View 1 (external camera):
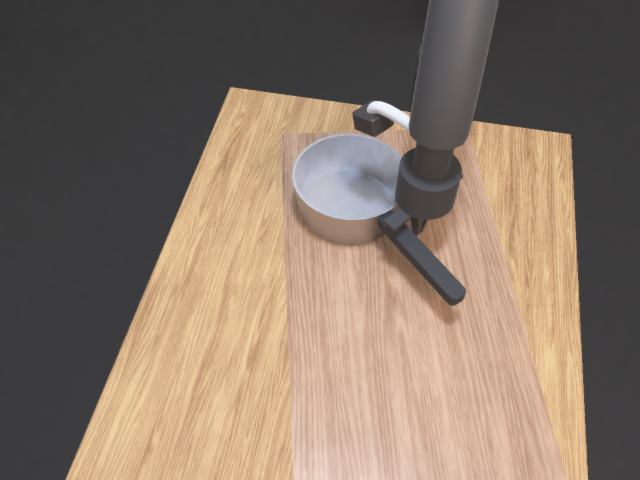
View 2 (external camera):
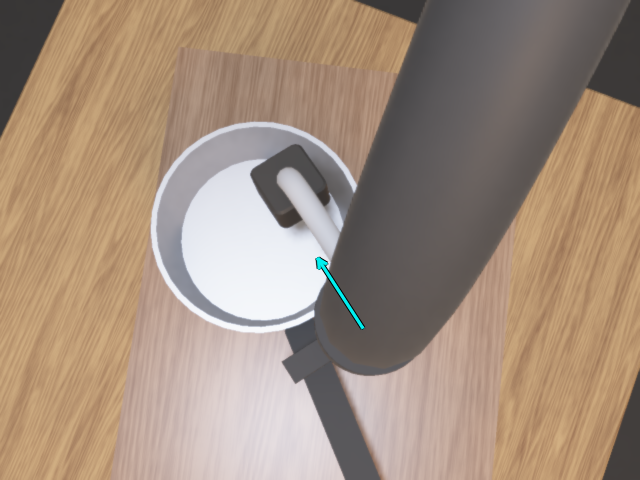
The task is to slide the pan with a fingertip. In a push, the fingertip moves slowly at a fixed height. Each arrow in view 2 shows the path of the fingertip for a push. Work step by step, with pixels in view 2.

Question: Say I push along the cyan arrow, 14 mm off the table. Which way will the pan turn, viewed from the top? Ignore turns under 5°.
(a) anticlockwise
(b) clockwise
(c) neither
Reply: Center of mass: (266, 245)
Path: (362, 327) to (318, 259)
Looking along the push, its line passes 27 mm right of the center of mass.
Pushing on the right turns it counterclockwise.
Answer: a
